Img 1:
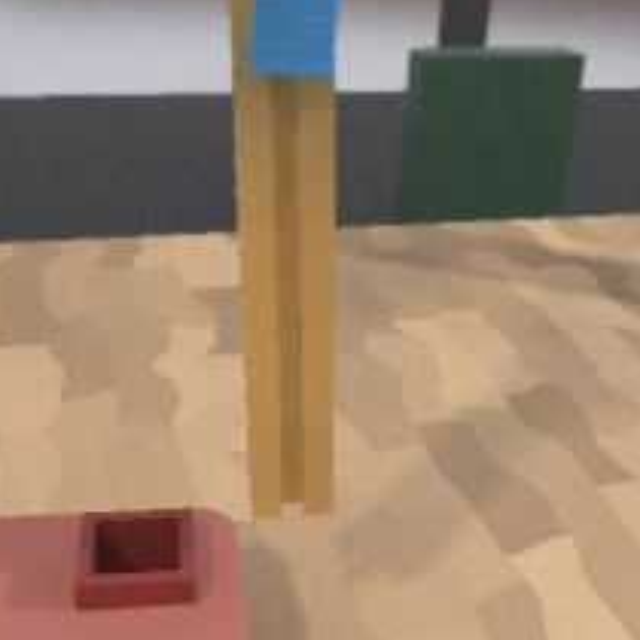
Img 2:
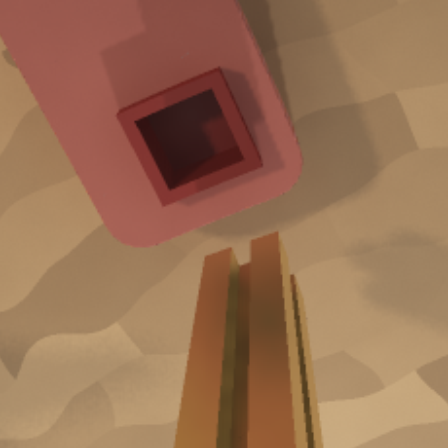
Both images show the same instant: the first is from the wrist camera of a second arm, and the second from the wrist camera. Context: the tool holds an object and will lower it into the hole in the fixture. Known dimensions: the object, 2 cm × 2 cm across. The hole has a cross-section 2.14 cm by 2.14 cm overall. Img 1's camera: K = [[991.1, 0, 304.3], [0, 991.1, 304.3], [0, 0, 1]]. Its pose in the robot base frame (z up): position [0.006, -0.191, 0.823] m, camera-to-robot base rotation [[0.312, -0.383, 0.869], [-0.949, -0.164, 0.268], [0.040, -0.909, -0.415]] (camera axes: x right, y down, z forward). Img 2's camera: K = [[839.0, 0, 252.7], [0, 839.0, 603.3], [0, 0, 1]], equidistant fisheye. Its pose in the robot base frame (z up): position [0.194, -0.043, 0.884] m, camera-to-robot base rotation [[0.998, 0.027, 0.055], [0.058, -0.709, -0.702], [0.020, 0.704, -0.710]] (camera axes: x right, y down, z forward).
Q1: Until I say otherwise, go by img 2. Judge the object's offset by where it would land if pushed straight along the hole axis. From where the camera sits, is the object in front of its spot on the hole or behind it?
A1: behind

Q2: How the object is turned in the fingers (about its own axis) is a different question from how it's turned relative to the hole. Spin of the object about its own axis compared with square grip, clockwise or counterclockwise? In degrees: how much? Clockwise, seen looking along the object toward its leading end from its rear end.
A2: 0°

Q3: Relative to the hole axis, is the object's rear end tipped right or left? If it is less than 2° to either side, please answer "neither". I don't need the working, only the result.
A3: neither

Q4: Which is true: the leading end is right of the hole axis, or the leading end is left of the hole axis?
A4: Right

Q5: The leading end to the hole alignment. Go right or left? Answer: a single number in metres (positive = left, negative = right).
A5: 0.0181

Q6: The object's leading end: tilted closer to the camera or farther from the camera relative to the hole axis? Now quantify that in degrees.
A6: Farther, 3°

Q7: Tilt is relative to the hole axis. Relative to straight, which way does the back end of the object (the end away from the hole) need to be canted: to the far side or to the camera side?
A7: Far side
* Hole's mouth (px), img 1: (136, 544)
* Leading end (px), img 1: (289, 491)
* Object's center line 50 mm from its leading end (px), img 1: (286, 312)
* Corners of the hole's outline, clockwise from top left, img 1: (95, 520), (179, 516), (180, 570), (90, 575)
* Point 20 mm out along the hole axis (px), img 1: (134, 477)
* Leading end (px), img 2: (254, 277)
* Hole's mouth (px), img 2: (189, 140)
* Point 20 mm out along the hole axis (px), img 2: (185, 158)
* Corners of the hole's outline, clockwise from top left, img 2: (134, 121), (211, 88), (244, 160), (169, 190)
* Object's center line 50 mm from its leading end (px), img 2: (254, 357)
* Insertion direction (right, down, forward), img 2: [-0.02, -0.70, 0.71]
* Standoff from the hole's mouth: 0.0126 m
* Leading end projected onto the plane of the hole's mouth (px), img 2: (253, 260)
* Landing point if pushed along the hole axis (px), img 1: (288, 532)
